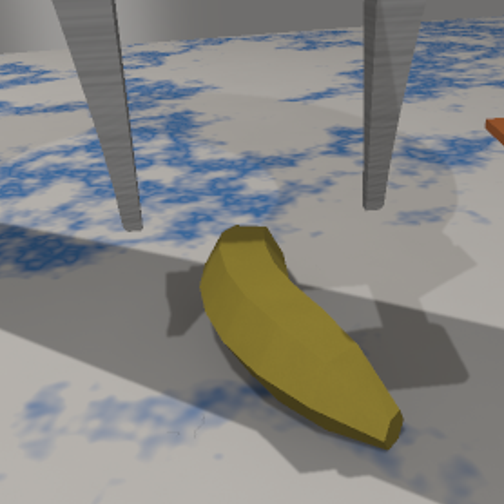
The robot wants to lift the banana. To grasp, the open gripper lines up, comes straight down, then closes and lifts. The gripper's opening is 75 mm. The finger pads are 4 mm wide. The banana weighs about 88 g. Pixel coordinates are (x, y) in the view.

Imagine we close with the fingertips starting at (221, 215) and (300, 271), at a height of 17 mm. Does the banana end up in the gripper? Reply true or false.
false
